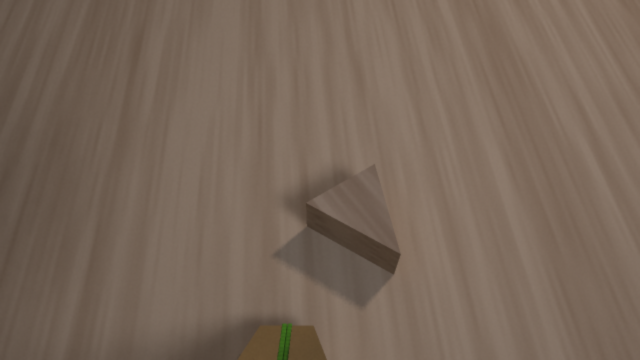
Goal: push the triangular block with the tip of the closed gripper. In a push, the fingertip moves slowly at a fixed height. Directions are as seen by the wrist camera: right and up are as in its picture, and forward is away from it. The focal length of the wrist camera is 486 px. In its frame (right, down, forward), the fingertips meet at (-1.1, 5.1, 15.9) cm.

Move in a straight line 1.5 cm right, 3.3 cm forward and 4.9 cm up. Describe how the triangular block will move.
It slides, and turns clockwise by about 50° (seen from above).
